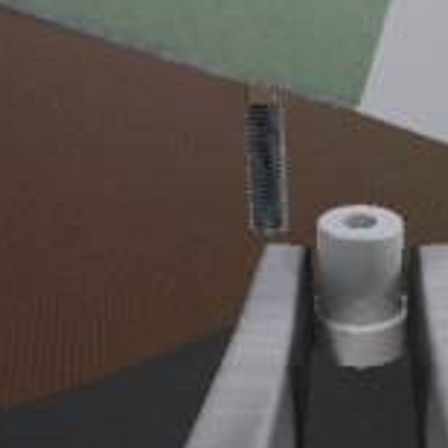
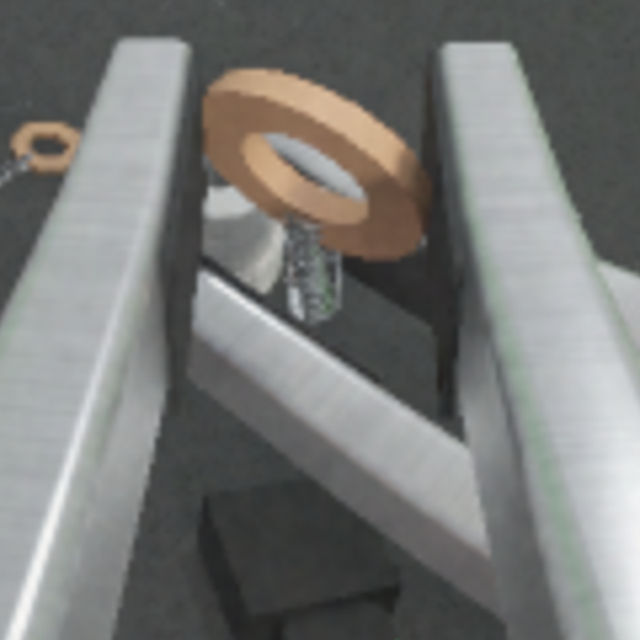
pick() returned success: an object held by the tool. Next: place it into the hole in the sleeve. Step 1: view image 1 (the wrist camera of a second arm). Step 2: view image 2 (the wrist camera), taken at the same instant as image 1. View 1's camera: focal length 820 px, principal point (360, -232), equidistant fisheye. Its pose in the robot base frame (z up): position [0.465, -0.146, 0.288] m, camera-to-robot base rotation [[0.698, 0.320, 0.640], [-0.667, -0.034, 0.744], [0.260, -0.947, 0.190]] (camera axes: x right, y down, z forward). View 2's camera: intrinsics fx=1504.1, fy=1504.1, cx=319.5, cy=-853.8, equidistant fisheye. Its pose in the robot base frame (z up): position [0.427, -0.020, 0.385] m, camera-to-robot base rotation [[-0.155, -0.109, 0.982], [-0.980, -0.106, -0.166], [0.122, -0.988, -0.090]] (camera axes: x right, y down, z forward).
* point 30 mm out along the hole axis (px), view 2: (217, 49)
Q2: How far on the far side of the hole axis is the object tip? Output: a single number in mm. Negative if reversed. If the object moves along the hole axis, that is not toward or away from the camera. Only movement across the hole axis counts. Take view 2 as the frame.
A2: -25
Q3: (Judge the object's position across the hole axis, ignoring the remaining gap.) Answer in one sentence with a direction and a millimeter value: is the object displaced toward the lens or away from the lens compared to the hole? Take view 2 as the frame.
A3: It is displaced 25 mm toward the lens.
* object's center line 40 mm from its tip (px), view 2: (313, 138)
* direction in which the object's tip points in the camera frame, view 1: [0.02, 0.99, -0.14]
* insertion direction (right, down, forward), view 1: [0.01, 0.99, -0.10]
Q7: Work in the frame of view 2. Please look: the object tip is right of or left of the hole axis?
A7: right
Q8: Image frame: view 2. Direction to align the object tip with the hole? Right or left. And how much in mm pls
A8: left, 12 mm
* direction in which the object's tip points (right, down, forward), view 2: [-0.01, 0.94, 0.35]
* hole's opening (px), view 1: (359, 221)
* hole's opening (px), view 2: (217, 168)
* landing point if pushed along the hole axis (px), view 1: (272, 284)
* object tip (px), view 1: (269, 226)
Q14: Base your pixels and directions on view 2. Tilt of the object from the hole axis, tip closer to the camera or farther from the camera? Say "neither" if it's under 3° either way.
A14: neither
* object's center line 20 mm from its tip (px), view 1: (264, 104)
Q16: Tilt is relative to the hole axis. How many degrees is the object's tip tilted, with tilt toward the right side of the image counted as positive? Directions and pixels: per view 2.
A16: 2°
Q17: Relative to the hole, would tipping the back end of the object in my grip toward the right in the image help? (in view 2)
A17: Yes
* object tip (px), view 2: (312, 302)
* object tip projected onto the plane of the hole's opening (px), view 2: (309, 335)
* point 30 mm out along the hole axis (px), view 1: (358, 68)
